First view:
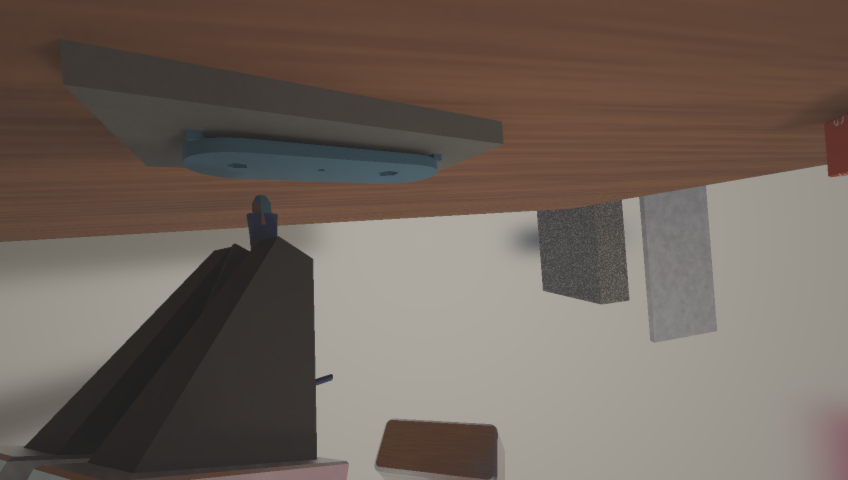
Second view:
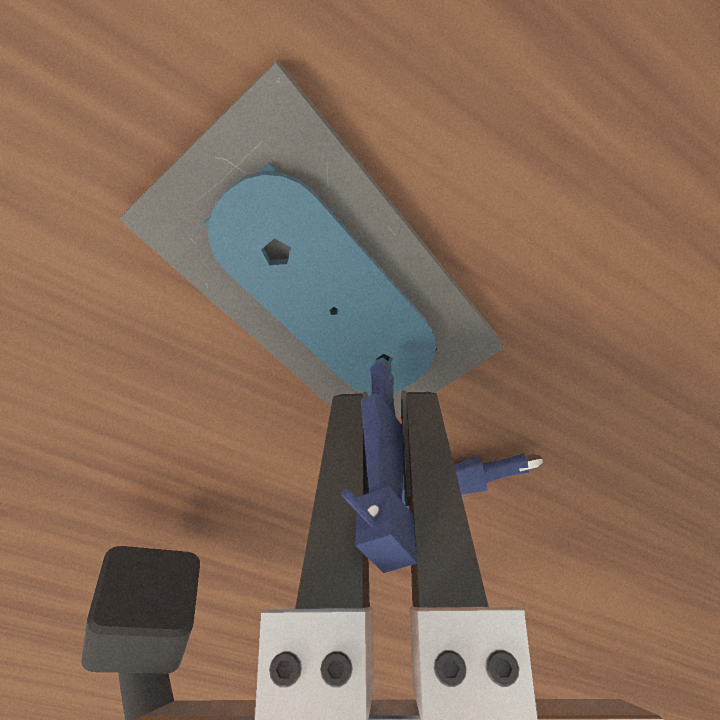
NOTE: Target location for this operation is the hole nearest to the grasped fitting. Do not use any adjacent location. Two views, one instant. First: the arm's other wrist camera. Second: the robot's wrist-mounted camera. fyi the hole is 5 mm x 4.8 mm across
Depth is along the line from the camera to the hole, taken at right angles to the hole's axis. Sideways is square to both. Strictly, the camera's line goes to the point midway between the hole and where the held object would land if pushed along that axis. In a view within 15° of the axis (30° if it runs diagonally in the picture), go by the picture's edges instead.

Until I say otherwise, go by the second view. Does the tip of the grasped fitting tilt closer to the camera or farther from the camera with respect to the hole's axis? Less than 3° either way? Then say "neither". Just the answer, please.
Closer

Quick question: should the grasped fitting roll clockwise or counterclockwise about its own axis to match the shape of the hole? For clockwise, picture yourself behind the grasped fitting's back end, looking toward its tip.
Counterclockwise

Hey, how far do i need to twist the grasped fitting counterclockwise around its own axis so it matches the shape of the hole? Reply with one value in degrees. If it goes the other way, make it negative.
+9

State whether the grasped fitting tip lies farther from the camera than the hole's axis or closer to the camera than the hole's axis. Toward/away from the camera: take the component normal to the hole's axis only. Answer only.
Closer

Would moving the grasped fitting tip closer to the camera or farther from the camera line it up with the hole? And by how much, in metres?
Farther, 0.005 m

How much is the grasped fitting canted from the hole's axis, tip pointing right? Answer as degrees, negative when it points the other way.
+6

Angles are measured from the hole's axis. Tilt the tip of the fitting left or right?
Left
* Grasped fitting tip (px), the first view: (261,196)
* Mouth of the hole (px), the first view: (237,165)
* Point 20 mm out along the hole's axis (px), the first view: (243,244)
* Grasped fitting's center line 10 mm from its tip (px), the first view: (263,233)
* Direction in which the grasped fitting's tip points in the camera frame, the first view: [-0.13, -0.99, 0.11]
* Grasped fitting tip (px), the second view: (381,361)
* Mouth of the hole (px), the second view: (383,361)
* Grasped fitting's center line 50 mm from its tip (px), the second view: (386,532)
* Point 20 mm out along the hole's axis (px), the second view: (392,408)
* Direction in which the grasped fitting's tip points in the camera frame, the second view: [0.01, -0.63, 0.78]
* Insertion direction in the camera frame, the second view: [-0.07, -0.56, 0.83]
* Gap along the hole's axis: 0.007 m
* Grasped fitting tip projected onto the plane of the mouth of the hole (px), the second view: (379,345)
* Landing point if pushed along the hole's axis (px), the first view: (259,168)
